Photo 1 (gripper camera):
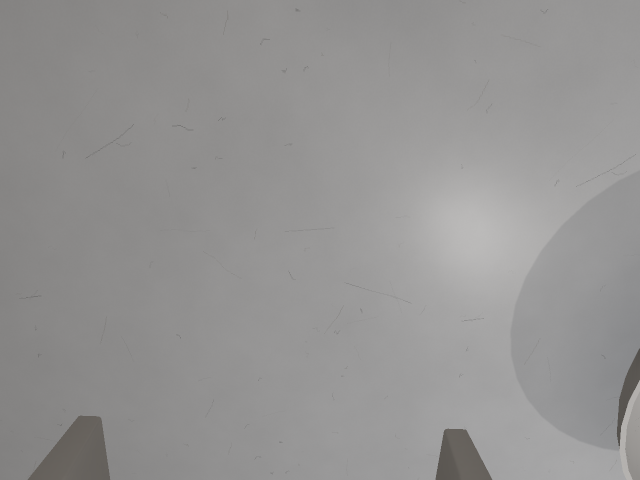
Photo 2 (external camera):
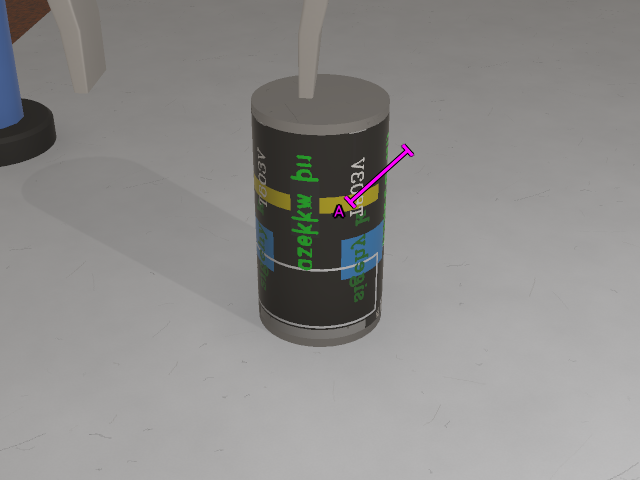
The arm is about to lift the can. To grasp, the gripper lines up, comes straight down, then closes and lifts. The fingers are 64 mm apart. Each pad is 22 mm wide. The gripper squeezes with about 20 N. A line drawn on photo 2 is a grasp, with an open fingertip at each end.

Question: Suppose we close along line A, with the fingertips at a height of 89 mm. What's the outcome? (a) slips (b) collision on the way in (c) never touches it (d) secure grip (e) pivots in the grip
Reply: a

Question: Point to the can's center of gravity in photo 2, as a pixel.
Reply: (320, 211)
